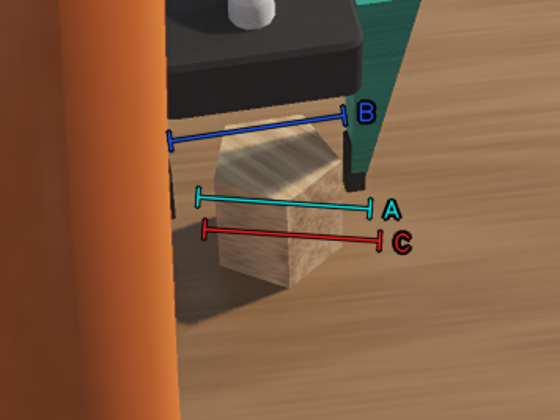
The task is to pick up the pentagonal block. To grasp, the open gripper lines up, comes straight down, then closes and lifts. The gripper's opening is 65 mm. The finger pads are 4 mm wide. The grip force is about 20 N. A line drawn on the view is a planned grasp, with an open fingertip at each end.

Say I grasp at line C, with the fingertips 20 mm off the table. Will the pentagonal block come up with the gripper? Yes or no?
Yes
